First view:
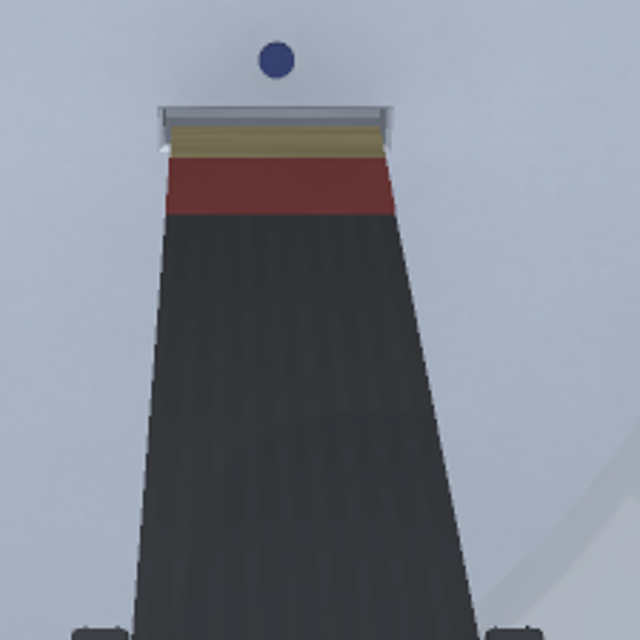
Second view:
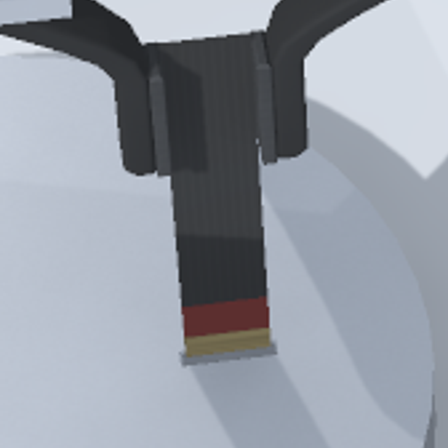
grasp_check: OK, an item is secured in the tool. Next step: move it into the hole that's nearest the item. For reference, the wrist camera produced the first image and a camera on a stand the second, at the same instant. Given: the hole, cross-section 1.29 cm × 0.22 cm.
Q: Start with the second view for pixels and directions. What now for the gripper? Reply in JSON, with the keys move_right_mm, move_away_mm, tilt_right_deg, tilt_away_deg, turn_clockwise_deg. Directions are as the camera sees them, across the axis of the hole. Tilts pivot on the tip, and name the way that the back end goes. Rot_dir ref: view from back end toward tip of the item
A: {"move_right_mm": 0.0, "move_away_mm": 0.0, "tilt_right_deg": 0, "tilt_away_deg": 0, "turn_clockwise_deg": 0}

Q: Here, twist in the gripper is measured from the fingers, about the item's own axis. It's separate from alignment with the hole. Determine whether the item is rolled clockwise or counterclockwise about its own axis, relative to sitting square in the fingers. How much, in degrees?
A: 0°
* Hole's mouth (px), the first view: (275, 129)
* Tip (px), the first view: (275, 135)
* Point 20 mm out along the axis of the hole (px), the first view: (285, 313)
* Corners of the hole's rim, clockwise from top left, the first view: (162, 111), (388, 111), (385, 147), (163, 147)
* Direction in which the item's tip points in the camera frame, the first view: [0.00, -0.58, 0.81]
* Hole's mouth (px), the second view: (228, 353)
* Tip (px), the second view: (228, 348)
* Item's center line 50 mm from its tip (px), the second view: (208, 92)
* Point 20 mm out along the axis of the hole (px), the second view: (221, 254)
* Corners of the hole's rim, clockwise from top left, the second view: (181, 352), (273, 341), (275, 353), (183, 364)
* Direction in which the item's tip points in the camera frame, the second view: [-0.02, 0.64, 0.76]
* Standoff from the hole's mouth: 0.9 mm
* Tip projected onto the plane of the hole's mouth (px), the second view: (228, 353)
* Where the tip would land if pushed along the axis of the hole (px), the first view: (275, 129)
